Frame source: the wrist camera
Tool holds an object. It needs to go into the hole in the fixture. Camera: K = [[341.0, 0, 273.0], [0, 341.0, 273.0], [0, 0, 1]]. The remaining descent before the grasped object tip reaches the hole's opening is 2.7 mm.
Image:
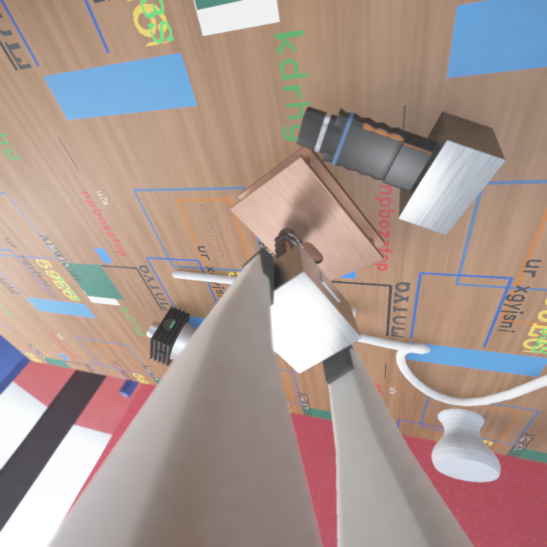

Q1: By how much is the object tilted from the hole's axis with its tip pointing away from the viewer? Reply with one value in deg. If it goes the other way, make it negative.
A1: 18

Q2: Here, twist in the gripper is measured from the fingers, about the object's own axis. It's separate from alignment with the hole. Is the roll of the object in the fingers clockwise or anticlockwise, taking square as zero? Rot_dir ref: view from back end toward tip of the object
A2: clockwise

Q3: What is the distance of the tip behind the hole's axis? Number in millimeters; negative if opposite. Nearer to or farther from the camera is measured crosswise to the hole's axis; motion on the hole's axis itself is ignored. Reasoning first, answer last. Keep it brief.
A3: Tip at (290, 239), hole at (310, 253)
Gap along the axis ≈ 2.7 mm
Pushed straight in, it lands at (292, 236)
Its miss has a component of 10.1 px toward the viewer
Scale that way ≈ 1.4 px/mm
Offset = 10.1 / 1.4 = 7.2 mm
=> -7.2

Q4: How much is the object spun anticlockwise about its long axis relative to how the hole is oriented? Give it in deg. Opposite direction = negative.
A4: -3

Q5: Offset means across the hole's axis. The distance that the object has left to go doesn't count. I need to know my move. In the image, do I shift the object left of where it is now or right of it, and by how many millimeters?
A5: Right of it, 12.2 mm

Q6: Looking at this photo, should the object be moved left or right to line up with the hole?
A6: It should be moved right.

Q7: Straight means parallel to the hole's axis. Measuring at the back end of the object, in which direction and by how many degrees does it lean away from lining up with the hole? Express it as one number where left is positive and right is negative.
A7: -12°

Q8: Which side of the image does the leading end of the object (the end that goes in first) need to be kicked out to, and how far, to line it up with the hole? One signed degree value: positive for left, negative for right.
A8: -12°
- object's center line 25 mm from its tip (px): (293, 262)
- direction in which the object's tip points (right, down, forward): [-0.01, -0.51, 0.86]
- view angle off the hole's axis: 42°
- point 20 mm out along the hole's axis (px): (302, 278)
